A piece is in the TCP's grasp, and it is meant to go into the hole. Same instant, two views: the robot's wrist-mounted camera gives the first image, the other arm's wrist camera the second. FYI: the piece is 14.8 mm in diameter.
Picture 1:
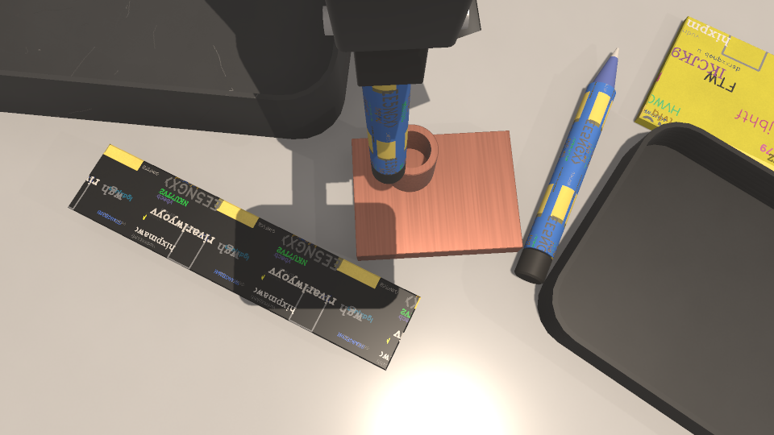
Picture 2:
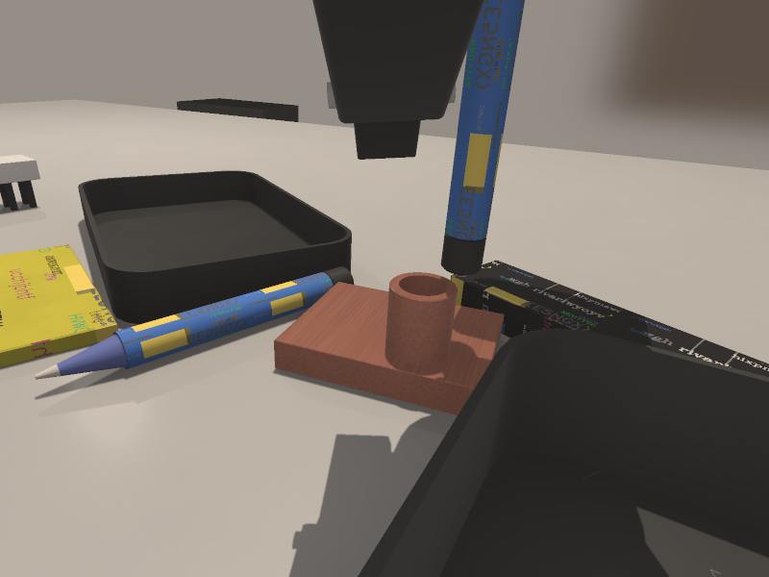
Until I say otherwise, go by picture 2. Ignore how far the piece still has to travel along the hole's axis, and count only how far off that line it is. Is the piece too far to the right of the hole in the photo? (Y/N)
Y

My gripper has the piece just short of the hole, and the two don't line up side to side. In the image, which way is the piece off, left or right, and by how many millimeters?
Right, 13 mm

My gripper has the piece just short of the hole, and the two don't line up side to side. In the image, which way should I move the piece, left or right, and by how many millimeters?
Left, 13 mm

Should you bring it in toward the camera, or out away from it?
In toward the camera

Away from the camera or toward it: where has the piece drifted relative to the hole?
Away from it
